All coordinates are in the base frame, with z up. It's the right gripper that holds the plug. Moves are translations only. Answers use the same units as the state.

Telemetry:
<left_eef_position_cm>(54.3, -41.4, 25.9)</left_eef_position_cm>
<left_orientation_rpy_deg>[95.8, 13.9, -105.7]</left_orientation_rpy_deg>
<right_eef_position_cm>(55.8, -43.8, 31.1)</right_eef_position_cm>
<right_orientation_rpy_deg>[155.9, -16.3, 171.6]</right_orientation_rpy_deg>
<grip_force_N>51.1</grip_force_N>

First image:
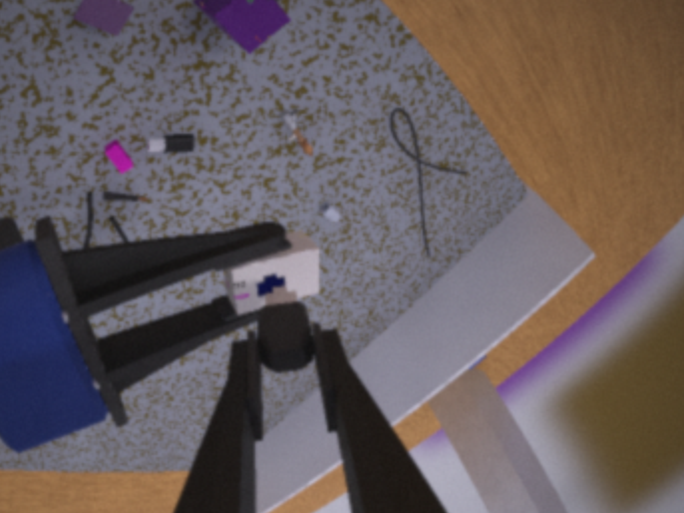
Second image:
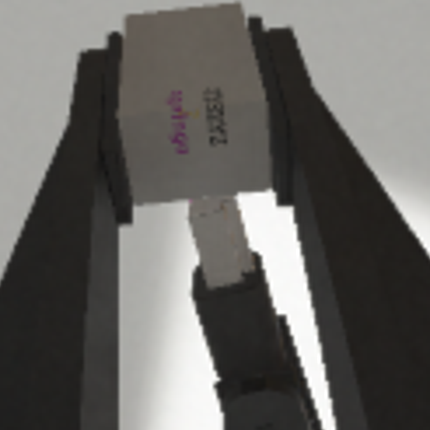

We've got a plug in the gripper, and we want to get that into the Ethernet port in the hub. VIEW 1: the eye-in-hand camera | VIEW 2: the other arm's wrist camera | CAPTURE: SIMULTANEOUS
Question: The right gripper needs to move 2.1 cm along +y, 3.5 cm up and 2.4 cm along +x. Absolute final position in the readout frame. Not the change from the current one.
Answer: (58.2, -41.7, 34.6)
